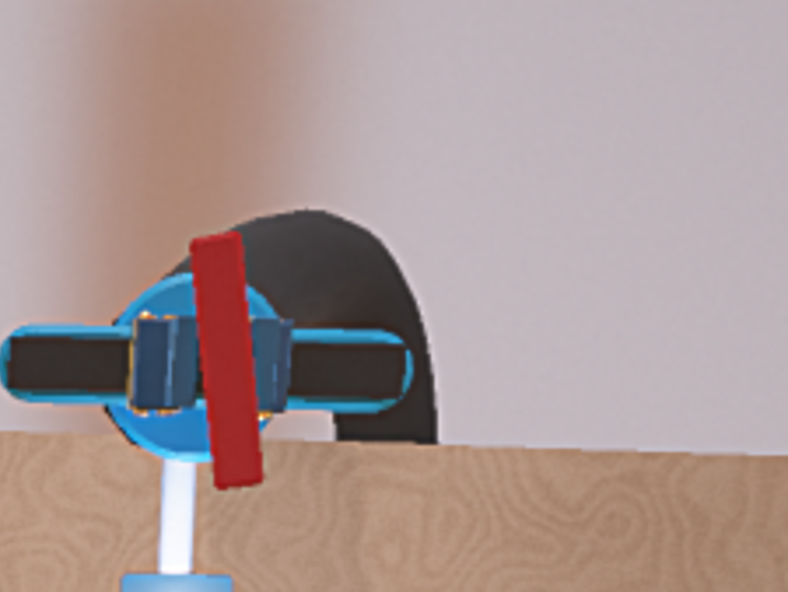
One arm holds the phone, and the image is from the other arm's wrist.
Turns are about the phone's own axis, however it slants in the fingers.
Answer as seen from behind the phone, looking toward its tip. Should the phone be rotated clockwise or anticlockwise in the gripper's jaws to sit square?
Anticlockwise
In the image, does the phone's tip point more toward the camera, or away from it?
Toward
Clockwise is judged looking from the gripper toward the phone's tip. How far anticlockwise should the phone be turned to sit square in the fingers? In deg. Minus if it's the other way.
10
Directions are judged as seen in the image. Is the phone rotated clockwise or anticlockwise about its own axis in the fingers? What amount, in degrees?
Anticlockwise, 10°
